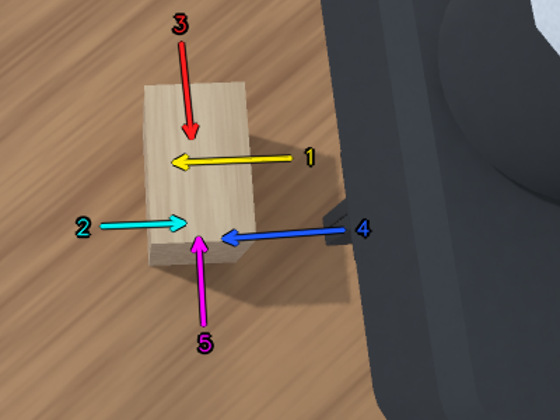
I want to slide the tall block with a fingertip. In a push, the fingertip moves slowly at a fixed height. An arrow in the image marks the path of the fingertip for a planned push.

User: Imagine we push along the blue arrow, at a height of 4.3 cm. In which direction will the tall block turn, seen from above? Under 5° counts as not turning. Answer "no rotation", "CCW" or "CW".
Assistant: CW
